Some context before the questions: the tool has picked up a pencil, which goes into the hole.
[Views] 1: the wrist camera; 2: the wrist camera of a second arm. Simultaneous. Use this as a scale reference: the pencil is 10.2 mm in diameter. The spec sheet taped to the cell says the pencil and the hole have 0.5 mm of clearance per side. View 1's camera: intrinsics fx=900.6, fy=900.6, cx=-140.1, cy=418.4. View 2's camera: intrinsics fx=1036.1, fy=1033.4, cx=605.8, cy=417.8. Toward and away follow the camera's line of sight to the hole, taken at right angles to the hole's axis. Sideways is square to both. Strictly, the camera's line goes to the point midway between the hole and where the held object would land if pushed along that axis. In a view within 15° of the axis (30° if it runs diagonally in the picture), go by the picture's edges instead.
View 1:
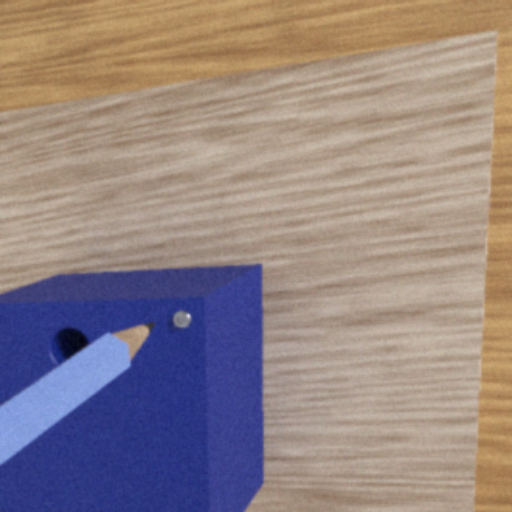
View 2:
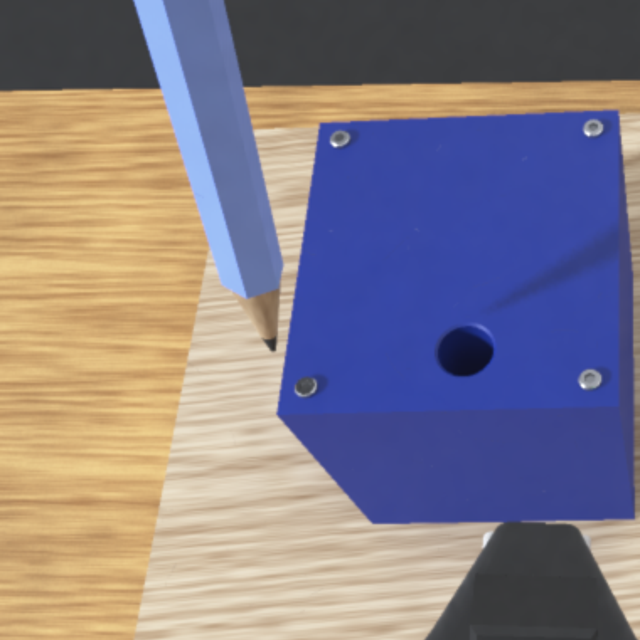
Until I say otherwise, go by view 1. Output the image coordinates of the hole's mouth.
[69, 348]

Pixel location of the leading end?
[152, 324]

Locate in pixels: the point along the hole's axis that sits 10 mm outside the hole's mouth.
[55, 356]

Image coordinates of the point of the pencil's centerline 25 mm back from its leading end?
[100, 362]

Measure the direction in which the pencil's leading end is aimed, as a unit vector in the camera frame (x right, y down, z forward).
[0.67, -0.40, 0.63]

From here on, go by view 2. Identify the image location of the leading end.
[273, 350]

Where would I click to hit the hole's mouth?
[465, 349]

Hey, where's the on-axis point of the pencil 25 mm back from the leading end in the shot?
[247, 254]

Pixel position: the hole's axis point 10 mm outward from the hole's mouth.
[455, 325]

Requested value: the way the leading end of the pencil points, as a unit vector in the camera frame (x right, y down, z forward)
[-0.10, 0.55, 0.83]

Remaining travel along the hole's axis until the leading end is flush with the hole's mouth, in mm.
20.8 mm

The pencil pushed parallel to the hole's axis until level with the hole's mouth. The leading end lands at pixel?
[311, 399]

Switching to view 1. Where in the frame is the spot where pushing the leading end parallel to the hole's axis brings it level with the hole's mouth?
[177, 309]

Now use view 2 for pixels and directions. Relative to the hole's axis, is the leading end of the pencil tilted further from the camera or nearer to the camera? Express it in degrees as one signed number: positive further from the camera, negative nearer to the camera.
-3

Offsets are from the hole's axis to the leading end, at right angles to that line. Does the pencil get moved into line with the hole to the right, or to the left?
right

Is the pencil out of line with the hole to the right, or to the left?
left

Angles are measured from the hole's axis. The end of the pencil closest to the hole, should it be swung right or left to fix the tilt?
It should be swung right.

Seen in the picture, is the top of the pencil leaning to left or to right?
right

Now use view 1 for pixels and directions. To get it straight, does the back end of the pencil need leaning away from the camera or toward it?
Toward the camera
